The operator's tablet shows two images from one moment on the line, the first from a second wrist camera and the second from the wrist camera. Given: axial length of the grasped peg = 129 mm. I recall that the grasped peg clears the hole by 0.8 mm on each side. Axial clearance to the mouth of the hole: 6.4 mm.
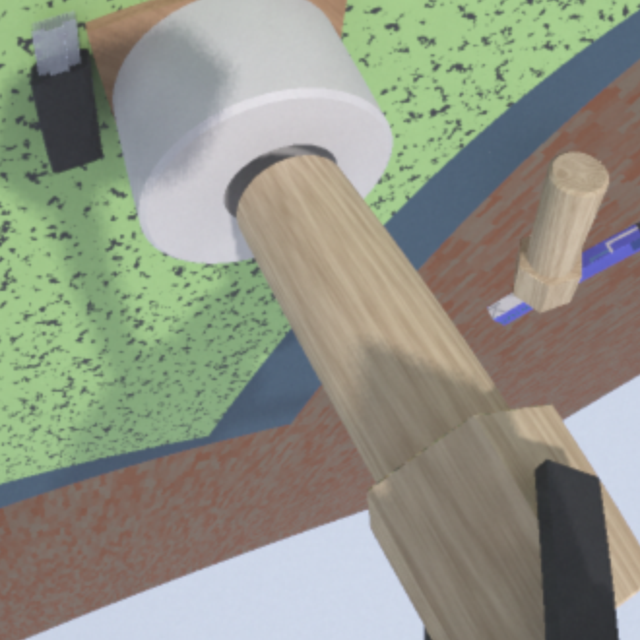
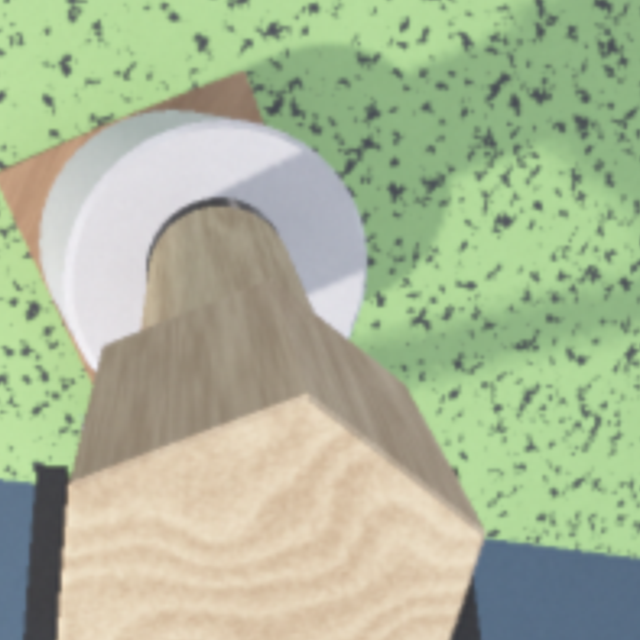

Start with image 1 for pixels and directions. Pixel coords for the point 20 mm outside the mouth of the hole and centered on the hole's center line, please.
(303, 238)
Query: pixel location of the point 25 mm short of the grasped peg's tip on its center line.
(324, 254)
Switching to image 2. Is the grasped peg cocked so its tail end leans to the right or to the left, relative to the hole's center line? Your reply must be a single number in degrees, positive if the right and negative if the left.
-14
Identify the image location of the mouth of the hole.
(216, 267)
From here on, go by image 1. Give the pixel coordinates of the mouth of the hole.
(281, 184)
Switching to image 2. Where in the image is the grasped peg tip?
(220, 273)
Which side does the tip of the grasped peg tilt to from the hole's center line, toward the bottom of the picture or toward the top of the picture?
up
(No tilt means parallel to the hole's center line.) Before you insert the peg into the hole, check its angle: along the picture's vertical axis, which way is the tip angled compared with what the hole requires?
Up
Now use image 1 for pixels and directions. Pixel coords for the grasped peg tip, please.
(289, 198)
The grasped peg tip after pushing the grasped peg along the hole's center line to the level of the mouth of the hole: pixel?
(283, 182)
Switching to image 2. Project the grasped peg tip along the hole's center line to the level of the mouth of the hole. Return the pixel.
(212, 267)
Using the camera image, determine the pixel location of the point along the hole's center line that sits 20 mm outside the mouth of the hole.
(243, 287)
